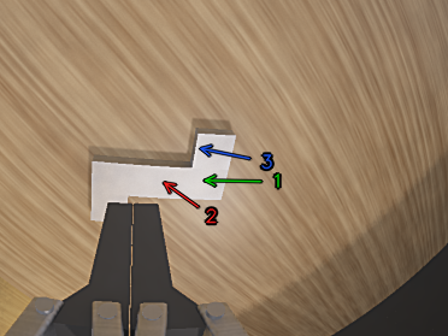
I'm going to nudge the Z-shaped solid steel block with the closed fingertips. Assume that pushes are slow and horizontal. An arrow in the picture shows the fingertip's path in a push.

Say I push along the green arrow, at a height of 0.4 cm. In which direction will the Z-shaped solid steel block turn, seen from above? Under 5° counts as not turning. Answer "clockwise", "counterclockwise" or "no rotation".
no rotation
